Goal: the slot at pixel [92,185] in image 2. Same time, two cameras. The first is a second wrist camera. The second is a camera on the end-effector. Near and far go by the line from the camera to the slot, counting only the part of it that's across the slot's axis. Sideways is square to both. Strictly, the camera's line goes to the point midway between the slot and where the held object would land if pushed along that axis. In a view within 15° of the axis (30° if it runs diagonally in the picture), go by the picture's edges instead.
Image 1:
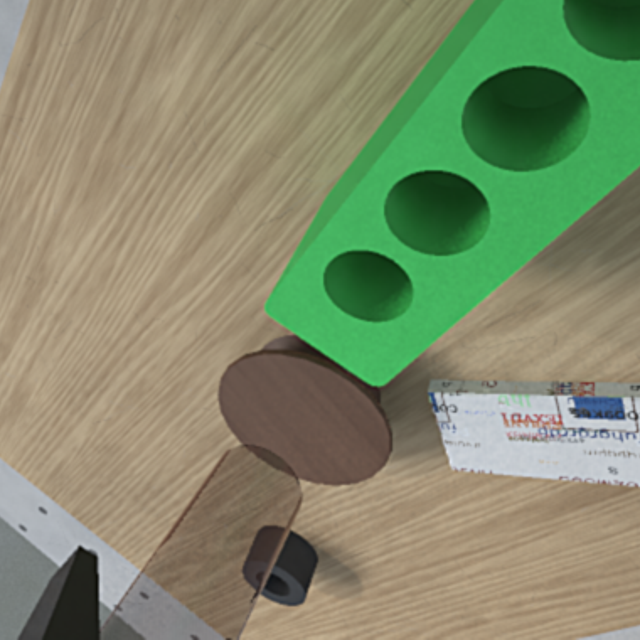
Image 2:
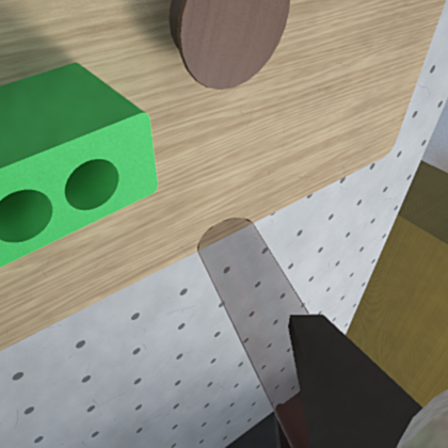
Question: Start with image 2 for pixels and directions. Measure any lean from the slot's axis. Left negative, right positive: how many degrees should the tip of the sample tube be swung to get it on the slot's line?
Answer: -17°
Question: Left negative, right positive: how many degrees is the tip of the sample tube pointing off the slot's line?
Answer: 17°
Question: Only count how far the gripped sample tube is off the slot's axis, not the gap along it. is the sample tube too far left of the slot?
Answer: no
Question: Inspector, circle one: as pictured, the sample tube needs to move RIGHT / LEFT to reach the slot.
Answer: Left
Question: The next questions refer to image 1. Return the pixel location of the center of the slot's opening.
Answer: (366, 287)
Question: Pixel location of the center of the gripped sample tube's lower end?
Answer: (259, 482)
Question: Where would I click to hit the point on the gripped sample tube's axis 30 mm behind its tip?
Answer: (196, 590)
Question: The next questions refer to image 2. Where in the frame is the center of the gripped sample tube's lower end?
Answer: (224, 236)
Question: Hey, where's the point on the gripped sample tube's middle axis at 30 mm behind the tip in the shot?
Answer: (277, 332)
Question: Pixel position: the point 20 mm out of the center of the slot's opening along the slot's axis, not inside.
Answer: (121, 217)
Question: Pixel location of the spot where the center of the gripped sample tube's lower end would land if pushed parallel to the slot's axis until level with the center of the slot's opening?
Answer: (141, 162)
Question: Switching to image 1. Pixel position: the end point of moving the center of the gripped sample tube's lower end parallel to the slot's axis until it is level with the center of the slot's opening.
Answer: (325, 334)
